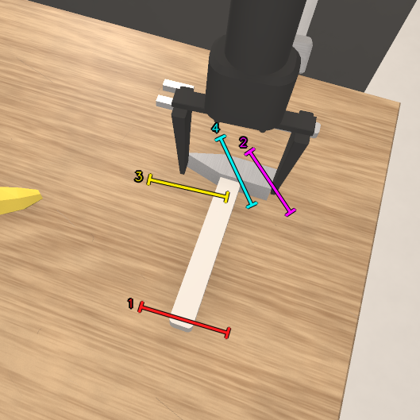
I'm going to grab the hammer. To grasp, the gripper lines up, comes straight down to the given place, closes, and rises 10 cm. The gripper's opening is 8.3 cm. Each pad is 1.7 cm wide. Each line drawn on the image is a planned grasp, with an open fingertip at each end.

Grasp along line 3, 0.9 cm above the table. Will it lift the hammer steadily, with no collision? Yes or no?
No
